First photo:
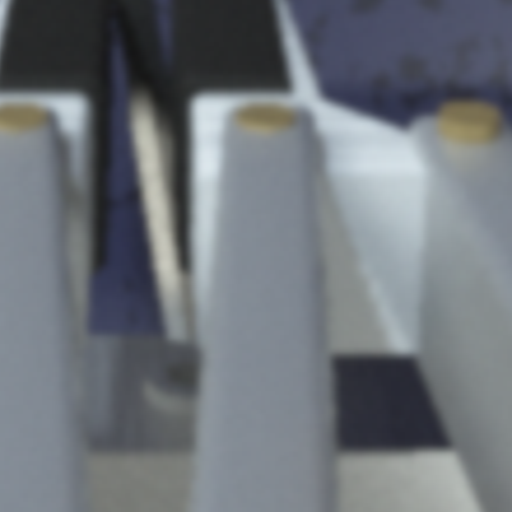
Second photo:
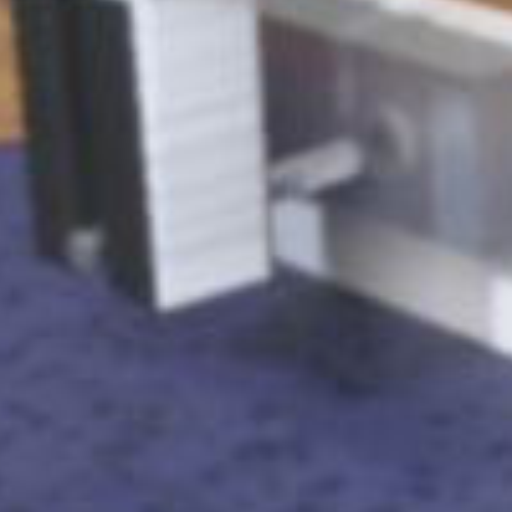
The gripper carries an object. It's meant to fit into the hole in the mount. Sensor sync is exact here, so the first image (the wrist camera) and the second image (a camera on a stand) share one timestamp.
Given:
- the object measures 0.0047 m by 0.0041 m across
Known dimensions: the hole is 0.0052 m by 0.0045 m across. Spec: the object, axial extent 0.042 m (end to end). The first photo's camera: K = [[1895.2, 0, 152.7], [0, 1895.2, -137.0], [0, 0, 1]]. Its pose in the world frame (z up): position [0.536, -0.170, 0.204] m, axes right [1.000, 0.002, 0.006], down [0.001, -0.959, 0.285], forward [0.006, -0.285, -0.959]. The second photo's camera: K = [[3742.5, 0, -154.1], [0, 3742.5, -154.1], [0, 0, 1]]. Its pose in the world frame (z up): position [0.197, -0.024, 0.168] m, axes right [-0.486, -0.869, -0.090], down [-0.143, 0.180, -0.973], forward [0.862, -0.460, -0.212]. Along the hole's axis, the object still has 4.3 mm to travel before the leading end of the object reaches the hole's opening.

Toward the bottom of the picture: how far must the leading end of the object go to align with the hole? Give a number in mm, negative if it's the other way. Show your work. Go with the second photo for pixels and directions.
Tip at (350, 157), hole at (379, 144)
Gap along the axis ≈ 4.3 mm
Pushed straight in, it lands at (379, 149)
Its miss has a component of 5.1 px toward the bottom of the picture
Scale that way ≈ 8.56 px/mm
Offset = 5.1 / 8.56 = 0.6 mm
Answer: -0.6
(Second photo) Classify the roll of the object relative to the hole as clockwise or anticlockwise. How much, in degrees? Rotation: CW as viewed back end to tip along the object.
Can't tell exactly from this view: somewhere between 9° clockwise and 21° anticlockwise. A closer look or another angle would help.
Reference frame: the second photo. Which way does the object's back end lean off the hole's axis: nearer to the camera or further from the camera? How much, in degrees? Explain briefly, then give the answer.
Tip at (350, 157)
30 mm back along its center line: (161, 225)
If it were straight, that would be at (136, 215)
The difference has a component of 18.9 px nearer to the camera
At about 4.51 px/mm, that's 18.9 / 4.51 = 4.2 mm
Its back end leans asin(4.2 / 30) = 8° that way, so its tip points further from the camera
Answer: nearer, 8°
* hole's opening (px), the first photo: (188, 373)
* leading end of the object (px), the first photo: (188, 332)
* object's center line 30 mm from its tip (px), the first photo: (144, 59)
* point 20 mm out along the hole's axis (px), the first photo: (190, 194)
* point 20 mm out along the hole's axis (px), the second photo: (239, 182)
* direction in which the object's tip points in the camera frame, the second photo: [0.79, -0.20, 0.58]
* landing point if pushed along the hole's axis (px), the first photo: (188, 370)
